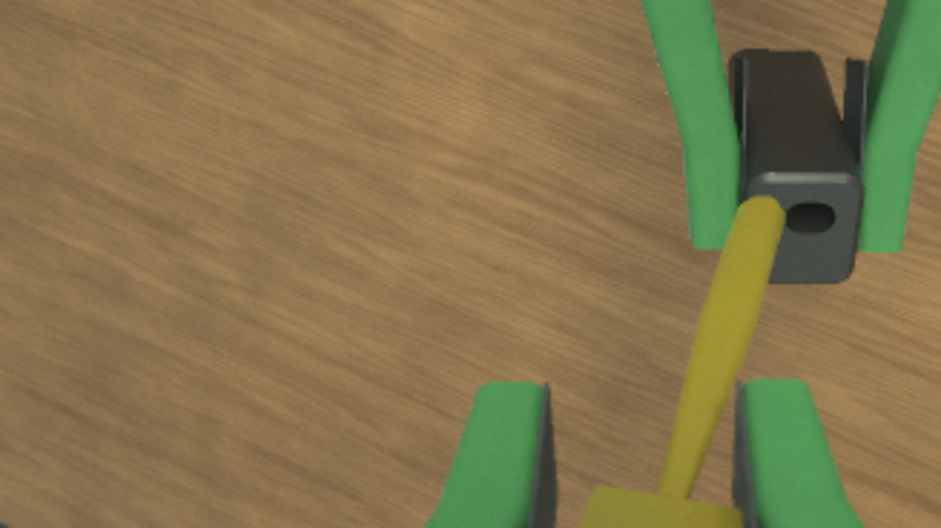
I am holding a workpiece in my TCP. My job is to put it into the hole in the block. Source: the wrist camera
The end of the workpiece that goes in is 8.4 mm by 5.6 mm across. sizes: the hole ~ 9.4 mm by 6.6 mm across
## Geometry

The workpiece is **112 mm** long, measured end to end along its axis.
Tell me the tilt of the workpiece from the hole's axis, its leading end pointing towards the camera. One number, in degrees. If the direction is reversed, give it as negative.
-5

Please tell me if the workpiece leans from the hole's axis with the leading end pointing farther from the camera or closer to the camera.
farther

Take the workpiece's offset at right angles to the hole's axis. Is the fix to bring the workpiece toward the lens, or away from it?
Away from the lens, 8.6 mm.

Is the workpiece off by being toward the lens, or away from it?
Toward the lens, 8.6 mm.

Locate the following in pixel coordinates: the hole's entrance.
(810, 218)

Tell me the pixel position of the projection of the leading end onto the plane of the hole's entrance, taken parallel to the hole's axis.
(761, 187)

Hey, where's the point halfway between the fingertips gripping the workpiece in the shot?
(643, 439)

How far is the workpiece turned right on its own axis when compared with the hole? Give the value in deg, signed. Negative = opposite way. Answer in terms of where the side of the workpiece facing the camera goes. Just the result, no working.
-2

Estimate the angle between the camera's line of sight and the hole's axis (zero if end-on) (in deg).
33°

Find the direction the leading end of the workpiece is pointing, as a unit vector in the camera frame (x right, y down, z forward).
[0.25, -0.50, 0.83]

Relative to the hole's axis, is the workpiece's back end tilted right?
no

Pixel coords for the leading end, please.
(764, 204)

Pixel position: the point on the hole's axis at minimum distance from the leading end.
(814, 236)

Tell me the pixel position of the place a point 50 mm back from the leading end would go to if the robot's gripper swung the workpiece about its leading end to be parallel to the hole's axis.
(797, 392)
